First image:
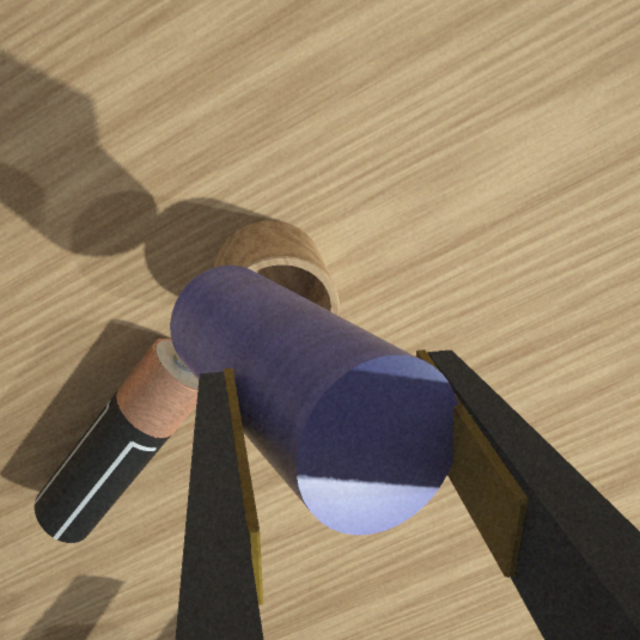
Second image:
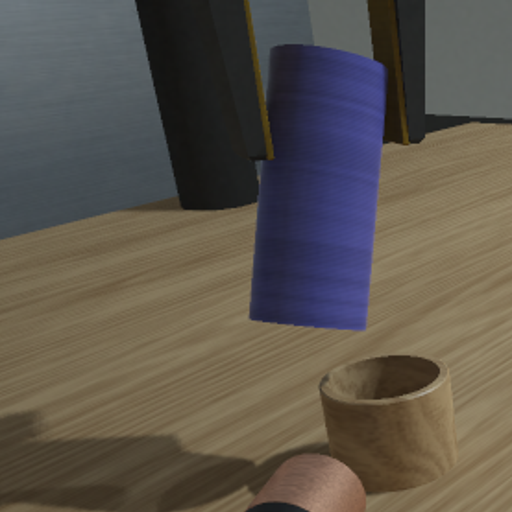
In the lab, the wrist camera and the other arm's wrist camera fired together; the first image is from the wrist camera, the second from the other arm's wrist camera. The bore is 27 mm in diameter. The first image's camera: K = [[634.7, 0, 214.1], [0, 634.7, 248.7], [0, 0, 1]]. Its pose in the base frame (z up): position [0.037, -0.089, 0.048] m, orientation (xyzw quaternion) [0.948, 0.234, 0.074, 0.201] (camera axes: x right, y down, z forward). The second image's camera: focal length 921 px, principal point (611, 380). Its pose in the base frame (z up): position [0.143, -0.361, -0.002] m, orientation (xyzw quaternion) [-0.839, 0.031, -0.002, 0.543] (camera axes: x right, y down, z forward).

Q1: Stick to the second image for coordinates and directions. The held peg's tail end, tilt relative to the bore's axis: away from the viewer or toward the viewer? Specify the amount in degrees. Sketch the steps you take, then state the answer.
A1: If it were straight, the held peg would be seen about 71° from end-on
It's seen about 88° from end-on
Its tail end leans 88 - 71 = 17° away from the viewer, so its tip points toward the viewer
Answer: 17° away
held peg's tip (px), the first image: (226, 322)
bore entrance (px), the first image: (278, 312)
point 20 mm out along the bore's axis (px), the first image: (290, 356)
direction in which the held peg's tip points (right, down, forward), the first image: [-0.34, -0.18, 0.93]
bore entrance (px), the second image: (384, 376)
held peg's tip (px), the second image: (308, 324)
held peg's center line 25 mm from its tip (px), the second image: (317, 219)
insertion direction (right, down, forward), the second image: [0.03, 0.91, 0.41]
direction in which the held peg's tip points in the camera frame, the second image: [-0.10, 0.99, 0.07]
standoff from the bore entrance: 15.0 mm
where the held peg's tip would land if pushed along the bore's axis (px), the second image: (318, 381)
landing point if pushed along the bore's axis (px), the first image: (222, 290)
